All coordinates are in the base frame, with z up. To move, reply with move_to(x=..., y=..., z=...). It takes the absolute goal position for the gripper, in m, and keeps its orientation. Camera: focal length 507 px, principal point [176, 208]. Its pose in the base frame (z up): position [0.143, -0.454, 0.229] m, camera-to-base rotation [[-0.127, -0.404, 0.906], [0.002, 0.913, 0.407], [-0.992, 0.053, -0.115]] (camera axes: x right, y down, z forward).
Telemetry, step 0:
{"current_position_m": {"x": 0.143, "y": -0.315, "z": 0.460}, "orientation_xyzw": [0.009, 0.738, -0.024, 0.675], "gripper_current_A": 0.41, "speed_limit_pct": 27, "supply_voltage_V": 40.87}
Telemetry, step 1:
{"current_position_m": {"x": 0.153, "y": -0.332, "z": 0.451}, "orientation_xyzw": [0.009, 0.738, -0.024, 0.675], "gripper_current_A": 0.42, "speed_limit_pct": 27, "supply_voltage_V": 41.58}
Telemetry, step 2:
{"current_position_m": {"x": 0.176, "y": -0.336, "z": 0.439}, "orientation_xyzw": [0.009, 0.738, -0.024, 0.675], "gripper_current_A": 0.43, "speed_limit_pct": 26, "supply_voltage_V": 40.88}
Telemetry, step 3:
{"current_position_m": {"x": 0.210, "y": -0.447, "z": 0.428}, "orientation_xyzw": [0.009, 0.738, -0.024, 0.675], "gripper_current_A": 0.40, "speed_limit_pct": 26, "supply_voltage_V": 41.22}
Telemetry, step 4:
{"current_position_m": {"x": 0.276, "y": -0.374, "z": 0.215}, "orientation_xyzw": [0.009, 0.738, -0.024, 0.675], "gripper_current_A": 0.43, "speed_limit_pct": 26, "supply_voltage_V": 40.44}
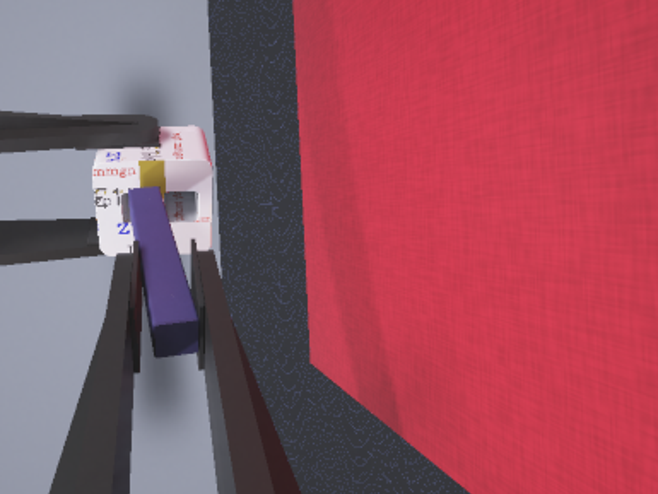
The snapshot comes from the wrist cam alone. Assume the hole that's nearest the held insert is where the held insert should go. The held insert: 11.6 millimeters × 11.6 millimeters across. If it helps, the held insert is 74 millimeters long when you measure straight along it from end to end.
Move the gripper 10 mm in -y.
move_to(x=0.276, y=-0.384, z=0.215)
